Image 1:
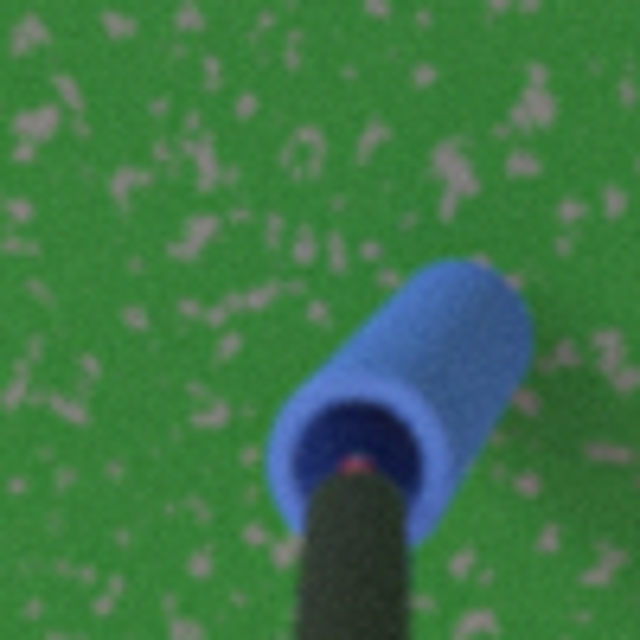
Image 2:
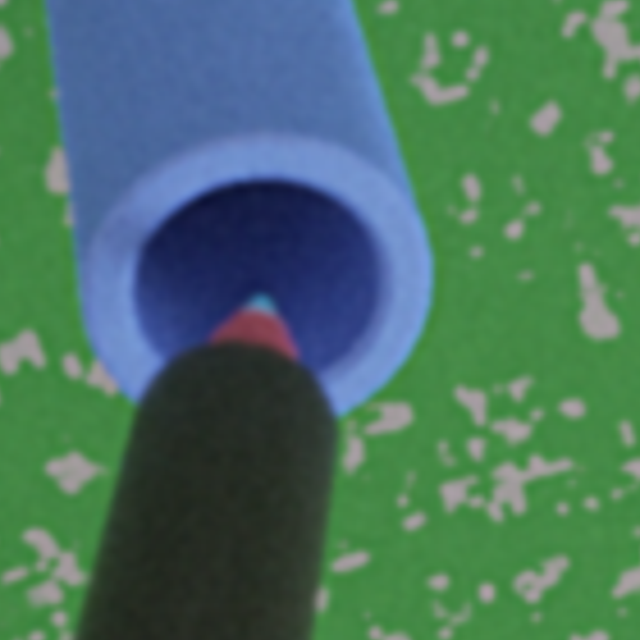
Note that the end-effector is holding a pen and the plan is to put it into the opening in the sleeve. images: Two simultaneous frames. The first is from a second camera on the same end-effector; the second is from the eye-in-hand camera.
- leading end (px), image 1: (357, 463)
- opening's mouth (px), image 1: (359, 469)
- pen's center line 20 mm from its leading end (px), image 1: (355, 546)
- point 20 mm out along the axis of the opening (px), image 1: (315, 527)
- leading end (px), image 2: (261, 305)
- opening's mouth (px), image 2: (258, 292)
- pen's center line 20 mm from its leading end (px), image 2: (225, 487)
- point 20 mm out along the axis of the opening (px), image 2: (305, 508)
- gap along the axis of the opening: 0.3 mm
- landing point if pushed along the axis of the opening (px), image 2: (261, 303)
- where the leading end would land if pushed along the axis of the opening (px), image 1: (358, 462)
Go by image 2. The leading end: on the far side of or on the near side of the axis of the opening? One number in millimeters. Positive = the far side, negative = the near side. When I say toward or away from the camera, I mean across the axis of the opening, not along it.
+0.7
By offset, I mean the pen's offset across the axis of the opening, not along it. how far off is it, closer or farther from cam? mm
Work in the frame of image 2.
farther, 0.7 mm
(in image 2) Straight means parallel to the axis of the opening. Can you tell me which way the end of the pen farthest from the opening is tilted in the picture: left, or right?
Left
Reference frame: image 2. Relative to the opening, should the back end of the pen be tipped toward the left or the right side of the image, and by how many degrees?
Toward the right side, 10 degrees
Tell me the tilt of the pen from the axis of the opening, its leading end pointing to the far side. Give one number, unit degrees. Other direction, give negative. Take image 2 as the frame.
+8
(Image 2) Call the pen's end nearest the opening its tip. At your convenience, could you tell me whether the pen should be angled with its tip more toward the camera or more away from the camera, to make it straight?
Toward
